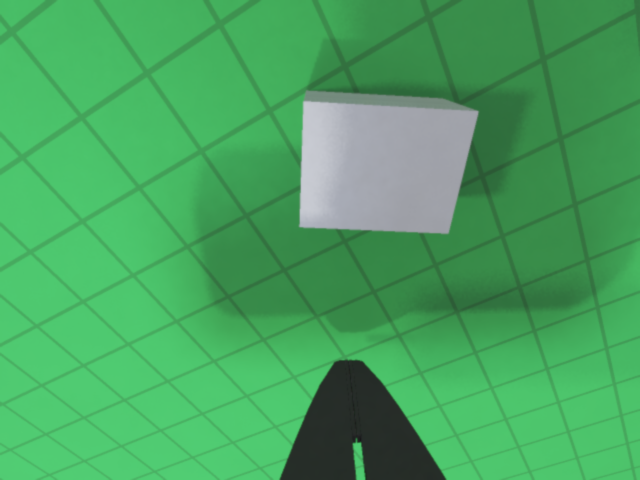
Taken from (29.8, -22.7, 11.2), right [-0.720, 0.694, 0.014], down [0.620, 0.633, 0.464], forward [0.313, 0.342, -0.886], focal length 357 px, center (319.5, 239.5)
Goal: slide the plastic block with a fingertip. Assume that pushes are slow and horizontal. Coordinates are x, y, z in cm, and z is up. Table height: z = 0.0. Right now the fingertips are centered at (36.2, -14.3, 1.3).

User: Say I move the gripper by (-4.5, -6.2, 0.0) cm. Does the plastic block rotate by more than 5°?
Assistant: Yes

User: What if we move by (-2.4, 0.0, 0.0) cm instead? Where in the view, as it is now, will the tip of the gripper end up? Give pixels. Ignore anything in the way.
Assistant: (397, 329)
